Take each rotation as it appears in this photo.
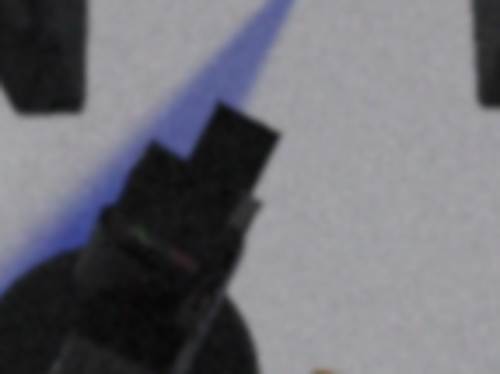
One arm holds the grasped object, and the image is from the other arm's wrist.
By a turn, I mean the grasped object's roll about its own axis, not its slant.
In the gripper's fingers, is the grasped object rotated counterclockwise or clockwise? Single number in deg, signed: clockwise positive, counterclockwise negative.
5
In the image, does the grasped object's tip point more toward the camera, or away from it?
toward
